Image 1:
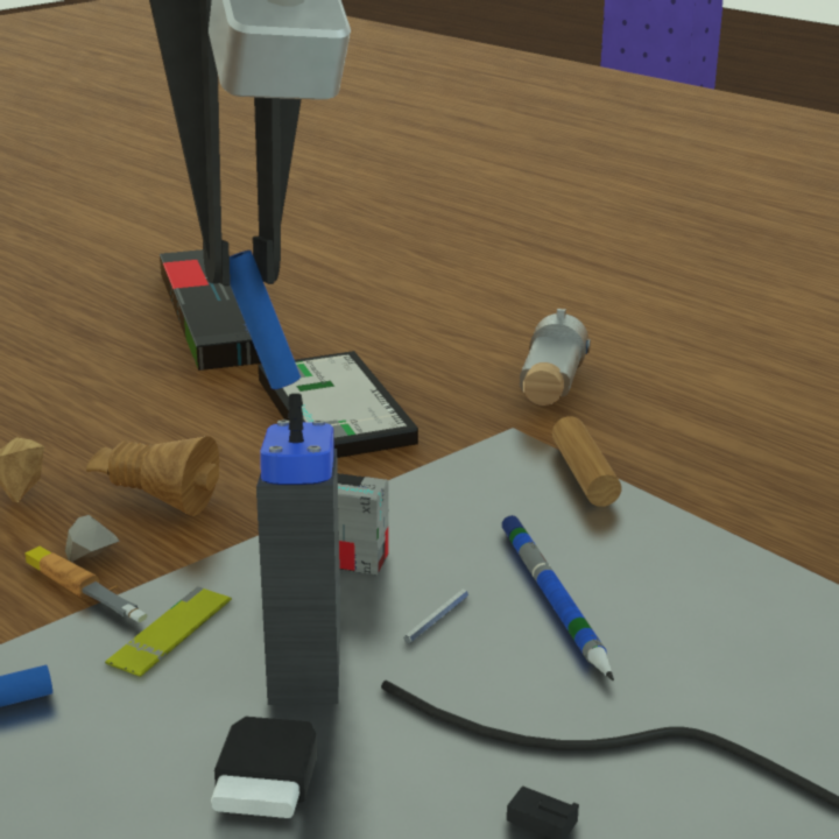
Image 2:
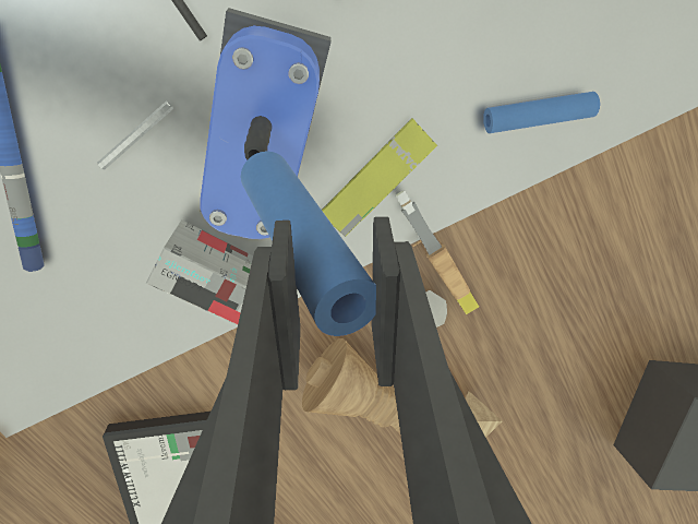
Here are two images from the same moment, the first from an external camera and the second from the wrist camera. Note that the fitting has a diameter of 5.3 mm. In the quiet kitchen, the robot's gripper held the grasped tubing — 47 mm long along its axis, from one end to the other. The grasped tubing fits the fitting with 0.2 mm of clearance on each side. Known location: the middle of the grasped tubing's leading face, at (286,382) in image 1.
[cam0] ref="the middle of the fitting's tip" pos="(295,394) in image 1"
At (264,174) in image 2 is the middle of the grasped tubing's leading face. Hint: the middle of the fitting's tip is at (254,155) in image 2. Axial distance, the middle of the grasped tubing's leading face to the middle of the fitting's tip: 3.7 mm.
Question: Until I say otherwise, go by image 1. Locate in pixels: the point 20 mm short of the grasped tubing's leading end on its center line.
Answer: (265,329)
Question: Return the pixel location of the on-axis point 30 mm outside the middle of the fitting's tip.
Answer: (293,307)
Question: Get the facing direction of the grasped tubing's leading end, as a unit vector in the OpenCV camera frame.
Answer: [0.34, 0.90, 0.28]
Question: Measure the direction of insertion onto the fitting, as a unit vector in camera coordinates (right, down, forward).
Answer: [0.00, 0.98, 0.20]
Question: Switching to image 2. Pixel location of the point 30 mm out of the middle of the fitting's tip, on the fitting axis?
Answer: (236,228)
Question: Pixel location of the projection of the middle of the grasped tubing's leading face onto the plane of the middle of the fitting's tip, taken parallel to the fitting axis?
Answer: (266,166)
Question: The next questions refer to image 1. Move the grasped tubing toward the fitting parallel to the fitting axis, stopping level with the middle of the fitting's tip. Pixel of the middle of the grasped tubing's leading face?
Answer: (286,393)
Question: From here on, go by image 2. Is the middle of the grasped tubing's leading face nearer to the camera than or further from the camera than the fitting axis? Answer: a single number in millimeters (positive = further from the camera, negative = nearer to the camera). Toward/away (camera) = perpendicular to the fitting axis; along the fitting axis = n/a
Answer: 2.1
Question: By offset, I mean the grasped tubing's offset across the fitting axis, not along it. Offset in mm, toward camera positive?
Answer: -2.1 mm
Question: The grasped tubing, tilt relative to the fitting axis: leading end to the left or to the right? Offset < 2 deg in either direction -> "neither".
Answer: Left
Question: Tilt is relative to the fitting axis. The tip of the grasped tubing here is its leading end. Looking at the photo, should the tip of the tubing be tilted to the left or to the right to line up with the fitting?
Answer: To the right.
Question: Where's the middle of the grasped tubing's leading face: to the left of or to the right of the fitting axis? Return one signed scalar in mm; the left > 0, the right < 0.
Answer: -3.1
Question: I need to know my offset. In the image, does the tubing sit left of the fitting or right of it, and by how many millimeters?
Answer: Right of it, 3.1 mm
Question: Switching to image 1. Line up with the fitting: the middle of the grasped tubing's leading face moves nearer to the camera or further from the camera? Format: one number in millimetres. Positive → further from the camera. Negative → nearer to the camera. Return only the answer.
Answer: -2.3
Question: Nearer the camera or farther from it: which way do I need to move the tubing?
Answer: Nearer the camera.
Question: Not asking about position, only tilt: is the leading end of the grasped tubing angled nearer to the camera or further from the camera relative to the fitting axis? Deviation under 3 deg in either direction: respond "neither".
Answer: Further
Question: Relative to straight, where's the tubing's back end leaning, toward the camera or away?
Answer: It's leaning toward the camera.
